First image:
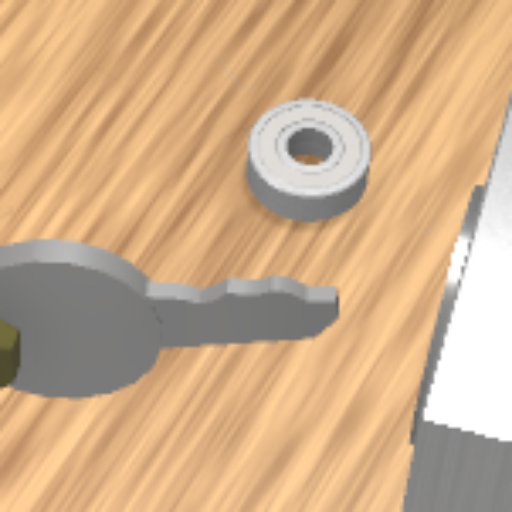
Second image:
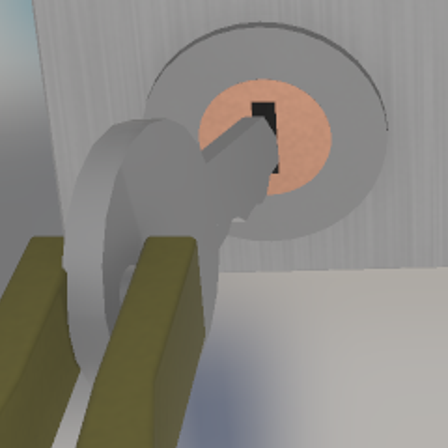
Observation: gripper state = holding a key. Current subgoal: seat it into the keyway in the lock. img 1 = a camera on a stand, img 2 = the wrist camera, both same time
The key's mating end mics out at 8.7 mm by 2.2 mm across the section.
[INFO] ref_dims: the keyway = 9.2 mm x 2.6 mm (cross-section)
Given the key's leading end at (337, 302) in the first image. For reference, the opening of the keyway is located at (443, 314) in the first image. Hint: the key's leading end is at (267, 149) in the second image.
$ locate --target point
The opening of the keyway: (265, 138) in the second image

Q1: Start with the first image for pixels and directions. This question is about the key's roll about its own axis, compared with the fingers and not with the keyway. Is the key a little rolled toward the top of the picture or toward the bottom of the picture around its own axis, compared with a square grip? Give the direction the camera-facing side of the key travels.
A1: Up
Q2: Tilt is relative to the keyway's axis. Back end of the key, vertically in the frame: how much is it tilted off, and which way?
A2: 18°, down
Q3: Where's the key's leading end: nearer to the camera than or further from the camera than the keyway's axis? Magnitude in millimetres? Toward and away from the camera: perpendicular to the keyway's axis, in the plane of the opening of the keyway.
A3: Further, 4.8 mm
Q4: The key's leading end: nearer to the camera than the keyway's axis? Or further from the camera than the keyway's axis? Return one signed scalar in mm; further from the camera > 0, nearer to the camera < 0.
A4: 4.8
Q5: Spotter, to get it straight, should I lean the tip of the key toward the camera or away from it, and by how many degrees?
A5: Away from the camera, 3°
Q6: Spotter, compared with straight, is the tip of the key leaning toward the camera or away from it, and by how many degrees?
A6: Toward the camera, 3°
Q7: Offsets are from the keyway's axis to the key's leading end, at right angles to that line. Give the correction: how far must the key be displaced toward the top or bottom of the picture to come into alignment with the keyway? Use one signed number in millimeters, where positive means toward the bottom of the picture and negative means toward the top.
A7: -1.5 mm
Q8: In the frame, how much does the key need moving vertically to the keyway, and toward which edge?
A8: 1.5 mm, toward the top edge
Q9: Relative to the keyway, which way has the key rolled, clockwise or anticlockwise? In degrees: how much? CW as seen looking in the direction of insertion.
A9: Anticlockwise, 6°
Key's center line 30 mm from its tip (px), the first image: (56, 321)
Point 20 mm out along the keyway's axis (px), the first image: (251, 265)
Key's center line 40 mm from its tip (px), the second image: (91, 310)
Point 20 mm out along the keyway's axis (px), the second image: (248, 239)
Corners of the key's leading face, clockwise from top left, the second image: (256, 137), (276, 137), (279, 161), (259, 162)
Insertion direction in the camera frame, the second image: [-0.04, -0.40, 0.92]
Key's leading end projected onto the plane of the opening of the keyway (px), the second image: (275, 99)
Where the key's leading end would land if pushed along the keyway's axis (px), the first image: (441, 328)
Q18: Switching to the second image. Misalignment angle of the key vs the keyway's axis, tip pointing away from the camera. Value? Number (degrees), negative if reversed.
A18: 10
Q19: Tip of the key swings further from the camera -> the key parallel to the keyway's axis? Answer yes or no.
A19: No
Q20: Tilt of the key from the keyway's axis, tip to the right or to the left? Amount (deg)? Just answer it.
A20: Right, 16°
